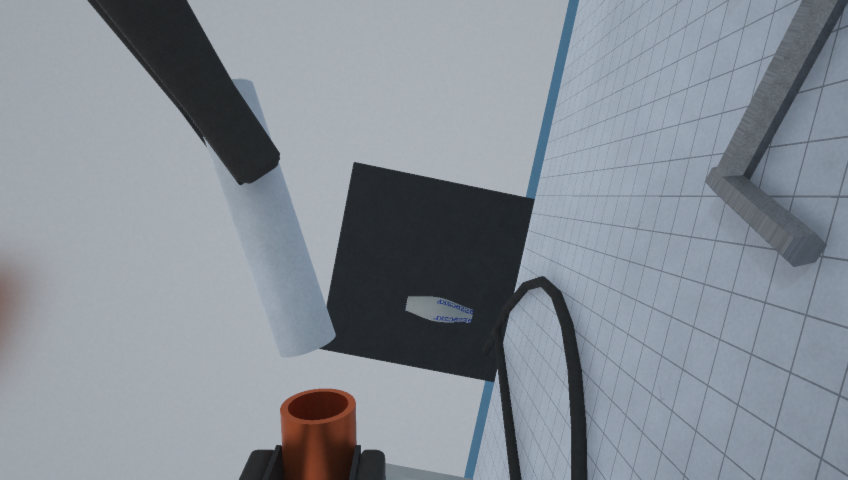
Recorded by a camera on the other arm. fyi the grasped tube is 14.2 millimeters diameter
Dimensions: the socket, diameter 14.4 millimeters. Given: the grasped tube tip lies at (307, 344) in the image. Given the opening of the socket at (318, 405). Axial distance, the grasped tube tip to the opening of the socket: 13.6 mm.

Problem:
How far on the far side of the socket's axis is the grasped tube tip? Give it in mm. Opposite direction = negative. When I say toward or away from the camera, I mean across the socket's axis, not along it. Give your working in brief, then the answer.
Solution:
Tip at (307, 344), socket at (318, 405)
Gap along the axis ≈ 13.6 mm
Pushed straight in, it lands at (309, 395)
Its miss has a component of 10.0 px further from the camera
Scale that way ≈ 1.88 px/mm
Offset = 10.0 / 1.88 = 5.3 mm
Answer: +5.3

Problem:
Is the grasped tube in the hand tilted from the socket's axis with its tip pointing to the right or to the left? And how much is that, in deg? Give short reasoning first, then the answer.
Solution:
Tip at (307, 344)
30 mm back along its center line: (268, 228)
If it were straight, that would be at (302, 223)
The difference has a component of 34.7 px to the left
At about 4.37 px/mm, that's 34.7 / 4.37 = 7.9 mm
Its back end leans asin(7.9 / 30) = 15° that way, so its tip points to the right
Answer: right, 15 degrees

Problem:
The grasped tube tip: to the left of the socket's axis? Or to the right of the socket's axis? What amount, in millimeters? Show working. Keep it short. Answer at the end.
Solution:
Tip at (307, 344), socket at (318, 405)
Gap along the axis ≈ 13.6 mm
Pushed straight in, it lands at (309, 395)
Its miss has a component of 8.2 px to the left
Scale that way ≈ 4.17 px/mm
Offset = 8.2 / 4.17 = 2.0 mm
Answer: left, 2.0 mm

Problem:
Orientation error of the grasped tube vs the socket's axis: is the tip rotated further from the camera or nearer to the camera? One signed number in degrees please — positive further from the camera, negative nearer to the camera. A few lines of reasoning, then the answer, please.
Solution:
If it were straight, the grasped tube would be seen about 69° from end-on
It's seen about 74° from end-on
Its back end leans 74 - 69 = 5° further from the camera, so its tip points nearer to the camera
Answer: -5

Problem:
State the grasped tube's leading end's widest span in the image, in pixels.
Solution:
60 px

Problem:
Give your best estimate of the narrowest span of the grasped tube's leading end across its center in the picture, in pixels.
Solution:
16 px

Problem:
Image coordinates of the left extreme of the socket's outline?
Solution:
(287, 408)

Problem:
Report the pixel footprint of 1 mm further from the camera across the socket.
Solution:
1.9

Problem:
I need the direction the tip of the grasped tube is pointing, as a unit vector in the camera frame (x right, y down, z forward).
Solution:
[0.27, 0.95, 0.16]
